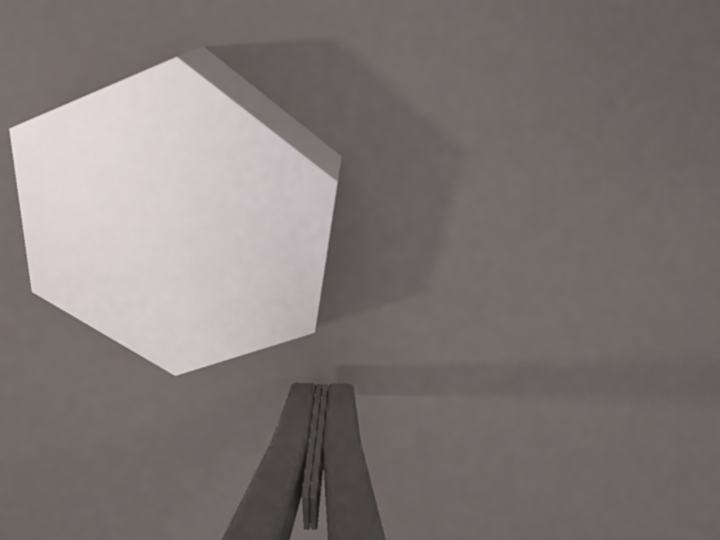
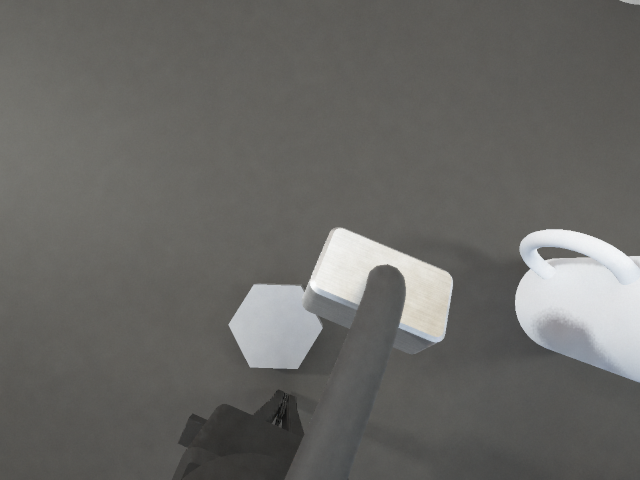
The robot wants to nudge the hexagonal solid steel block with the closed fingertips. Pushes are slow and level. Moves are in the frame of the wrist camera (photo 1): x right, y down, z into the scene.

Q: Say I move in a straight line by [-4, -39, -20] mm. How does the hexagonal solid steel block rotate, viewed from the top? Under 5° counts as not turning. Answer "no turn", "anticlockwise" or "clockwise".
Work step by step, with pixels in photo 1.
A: The push goes from [322, 398] to [298, 234].
In photo 1, it goes mostly up.
The center of mass is at [188, 223].
The push's line passes right of the center of mass.
Pushing up, right of the center of mass, turns it counterclockwise.
Answer: anticlockwise
